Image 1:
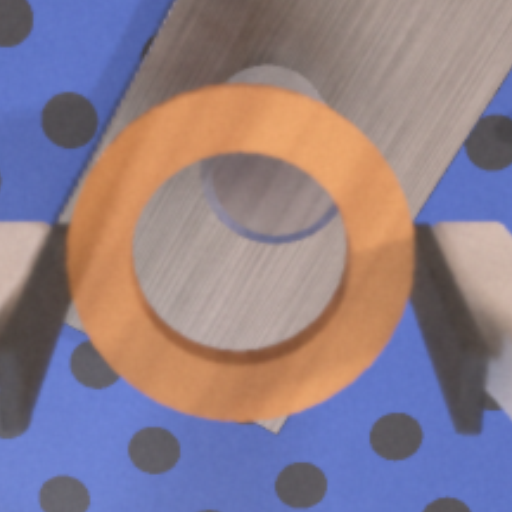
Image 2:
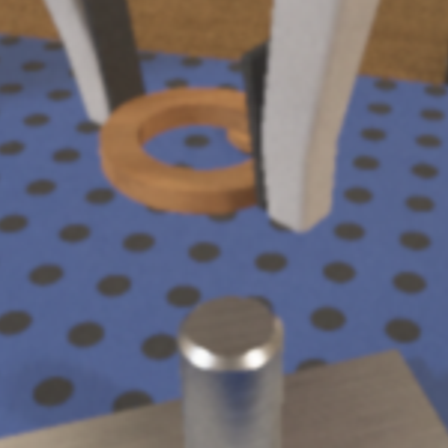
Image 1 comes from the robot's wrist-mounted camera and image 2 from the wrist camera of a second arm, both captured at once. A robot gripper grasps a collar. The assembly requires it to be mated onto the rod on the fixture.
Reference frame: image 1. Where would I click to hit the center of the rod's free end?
(276, 173)
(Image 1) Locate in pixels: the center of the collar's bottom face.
(239, 250)
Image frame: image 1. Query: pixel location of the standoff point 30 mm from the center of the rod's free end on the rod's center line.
(286, 218)
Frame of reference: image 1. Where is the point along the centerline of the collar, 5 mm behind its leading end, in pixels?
(240, 260)
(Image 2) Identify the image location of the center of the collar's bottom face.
(202, 157)
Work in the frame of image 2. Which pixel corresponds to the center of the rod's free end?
(230, 325)
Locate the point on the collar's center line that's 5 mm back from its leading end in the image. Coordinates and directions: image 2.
(202, 136)
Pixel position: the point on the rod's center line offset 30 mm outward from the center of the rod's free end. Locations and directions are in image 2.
(227, 221)
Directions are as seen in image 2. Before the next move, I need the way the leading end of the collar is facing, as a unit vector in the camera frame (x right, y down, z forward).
[-0.07, 0.79, 0.61]
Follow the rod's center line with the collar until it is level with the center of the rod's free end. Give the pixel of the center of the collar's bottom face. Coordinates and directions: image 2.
(209, 314)
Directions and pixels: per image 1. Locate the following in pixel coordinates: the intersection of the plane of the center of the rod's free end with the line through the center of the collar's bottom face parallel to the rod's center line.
(237, 177)
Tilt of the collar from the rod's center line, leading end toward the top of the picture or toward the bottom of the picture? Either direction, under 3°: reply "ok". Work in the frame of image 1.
ok
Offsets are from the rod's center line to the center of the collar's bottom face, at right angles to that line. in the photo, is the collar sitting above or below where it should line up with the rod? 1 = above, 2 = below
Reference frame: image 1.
2
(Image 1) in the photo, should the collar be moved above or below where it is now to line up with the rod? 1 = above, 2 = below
1
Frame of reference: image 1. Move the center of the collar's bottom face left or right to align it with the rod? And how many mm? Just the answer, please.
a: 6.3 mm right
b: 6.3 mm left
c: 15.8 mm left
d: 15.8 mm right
a
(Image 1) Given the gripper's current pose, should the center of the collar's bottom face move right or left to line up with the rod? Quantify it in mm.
Right, 6.3 mm
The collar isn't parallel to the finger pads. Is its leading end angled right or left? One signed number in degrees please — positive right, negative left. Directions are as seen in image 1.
-2
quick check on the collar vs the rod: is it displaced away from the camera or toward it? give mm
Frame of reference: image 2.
away from the camera, 4.2 mm
